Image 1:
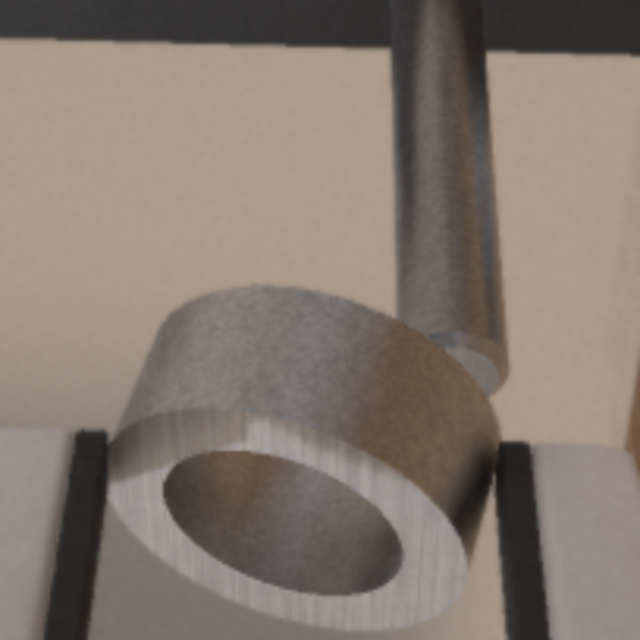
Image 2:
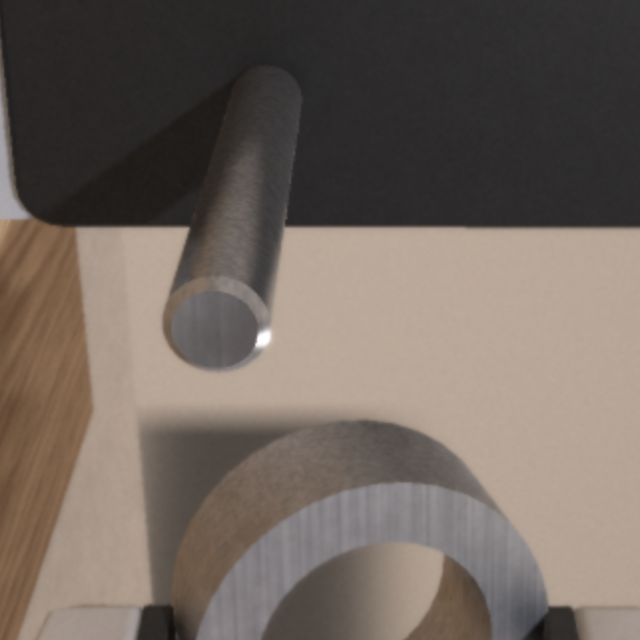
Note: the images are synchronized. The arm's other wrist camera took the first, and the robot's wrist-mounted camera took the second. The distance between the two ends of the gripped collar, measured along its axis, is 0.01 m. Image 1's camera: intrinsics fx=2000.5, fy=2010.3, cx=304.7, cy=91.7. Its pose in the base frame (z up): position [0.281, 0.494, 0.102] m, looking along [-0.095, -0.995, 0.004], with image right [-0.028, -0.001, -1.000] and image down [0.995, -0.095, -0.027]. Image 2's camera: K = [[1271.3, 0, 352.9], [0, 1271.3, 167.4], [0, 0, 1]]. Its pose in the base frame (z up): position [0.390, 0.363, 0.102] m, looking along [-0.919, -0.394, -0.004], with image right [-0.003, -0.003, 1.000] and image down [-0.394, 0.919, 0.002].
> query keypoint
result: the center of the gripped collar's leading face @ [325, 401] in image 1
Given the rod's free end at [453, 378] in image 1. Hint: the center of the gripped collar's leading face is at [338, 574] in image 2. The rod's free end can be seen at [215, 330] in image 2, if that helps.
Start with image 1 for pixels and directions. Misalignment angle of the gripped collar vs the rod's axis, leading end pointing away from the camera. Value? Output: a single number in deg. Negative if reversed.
-6
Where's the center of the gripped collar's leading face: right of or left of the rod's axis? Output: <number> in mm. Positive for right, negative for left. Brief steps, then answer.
Leading end at [325, 401], rod at [453, 378]
Gap along the axis ≈ 14.1 mm
Pushed straight on, it lands at [327, 256]
Its miss has a component of 123.8 px left
Scale that way ≈ 12.97 px/mm
Offset = 123.8 / 12.97 = 9.5 mm
So: -9.5
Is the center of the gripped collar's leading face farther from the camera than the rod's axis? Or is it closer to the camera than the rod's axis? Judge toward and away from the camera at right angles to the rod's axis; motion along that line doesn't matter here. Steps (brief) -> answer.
Image 1: leading end at [325, 401], rod at [453, 378]
Image 2: leading end at [338, 574], rod at [215, 330]
Let g be the gap along the axis, d the offset away from image 1's camera, and s the offset to the right in image 1
s ≈ -9.5 mm
In image 1 it looks 1.2 mm out along the axis: 0.75 g + 0.66 d + 0.03 s = 1.2
In image 2 it looks 15.9 mm out along the axis: 0.48 g - 0.84 d + 0.25 s = 15.9
Solving: g = 14.1 mm, d = -13.7 mm
So: closer
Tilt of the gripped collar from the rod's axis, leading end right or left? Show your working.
Leading end at [325, 401]
10 mm back along its center line: [282, 522]
If it were straight, that would be at [323, 517]
The difference has a component of 41.1 px left
At about 15.09 px/mm, that's 41.1 / 15.09 = 2.7 mm
Its rear end leans asin(2.7 / 10) = 16° that way, so its leading end points right
So: right
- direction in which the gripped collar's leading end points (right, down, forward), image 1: [0.29, -0.70, 0.65]
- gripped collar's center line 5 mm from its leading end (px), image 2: [356, 611]
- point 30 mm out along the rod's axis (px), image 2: [162, 567]
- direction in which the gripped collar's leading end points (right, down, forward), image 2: [-0.26, -0.23, 0.94]
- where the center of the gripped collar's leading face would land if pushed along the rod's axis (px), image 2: [341, 466]
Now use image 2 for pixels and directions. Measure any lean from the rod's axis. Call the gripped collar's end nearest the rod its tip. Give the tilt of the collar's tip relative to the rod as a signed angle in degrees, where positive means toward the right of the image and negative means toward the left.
-14°
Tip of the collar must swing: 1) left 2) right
2
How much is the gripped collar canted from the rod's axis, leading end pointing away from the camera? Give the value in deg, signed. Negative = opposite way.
9
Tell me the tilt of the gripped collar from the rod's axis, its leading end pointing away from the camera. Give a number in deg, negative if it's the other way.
9
